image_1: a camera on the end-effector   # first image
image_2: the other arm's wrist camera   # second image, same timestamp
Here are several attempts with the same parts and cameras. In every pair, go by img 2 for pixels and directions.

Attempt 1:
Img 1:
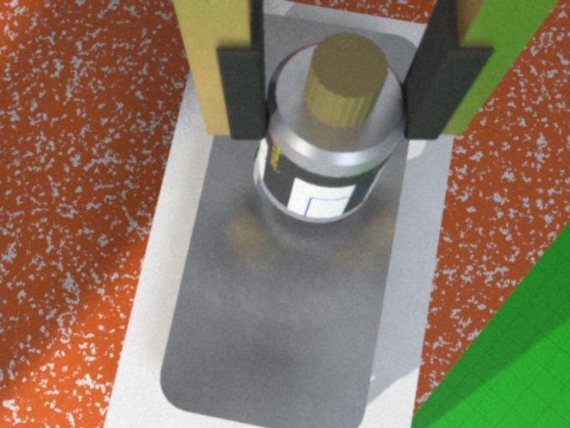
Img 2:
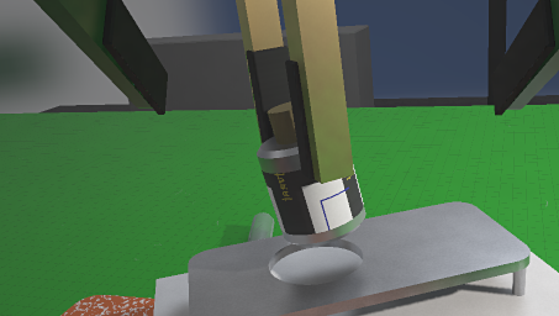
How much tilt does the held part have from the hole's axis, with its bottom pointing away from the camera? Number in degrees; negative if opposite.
-2
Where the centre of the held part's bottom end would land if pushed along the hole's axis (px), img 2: x=328, y=255
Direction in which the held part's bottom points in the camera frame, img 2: [0.25, 0.90, 0.34]

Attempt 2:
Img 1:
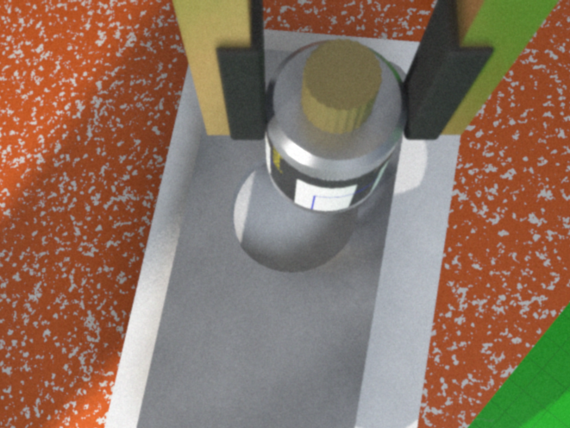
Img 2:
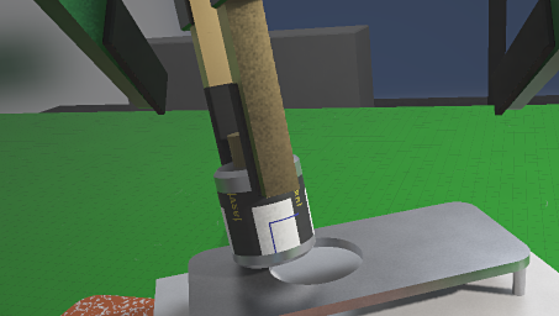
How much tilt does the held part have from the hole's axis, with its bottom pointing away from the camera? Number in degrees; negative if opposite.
-9
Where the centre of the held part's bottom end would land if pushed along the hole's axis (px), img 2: x=276, y=259
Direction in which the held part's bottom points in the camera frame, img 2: [0.17, 0.96, 0.24]

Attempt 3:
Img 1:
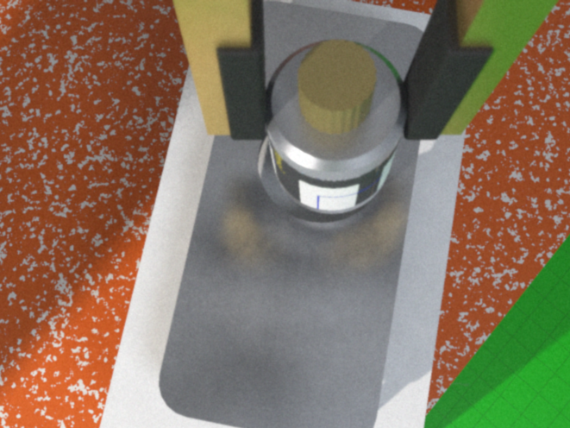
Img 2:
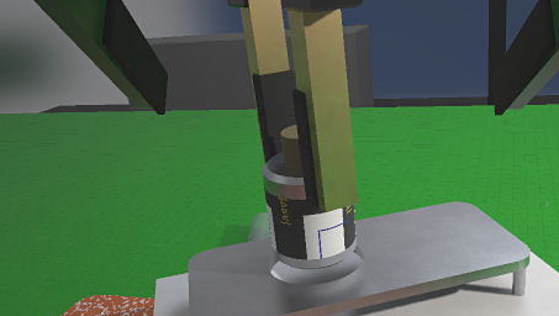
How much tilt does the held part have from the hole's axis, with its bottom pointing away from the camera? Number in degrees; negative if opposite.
+4
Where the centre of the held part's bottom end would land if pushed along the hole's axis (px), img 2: x=315, y=256
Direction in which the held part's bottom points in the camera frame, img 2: [0.06, 0.90, 0.43]
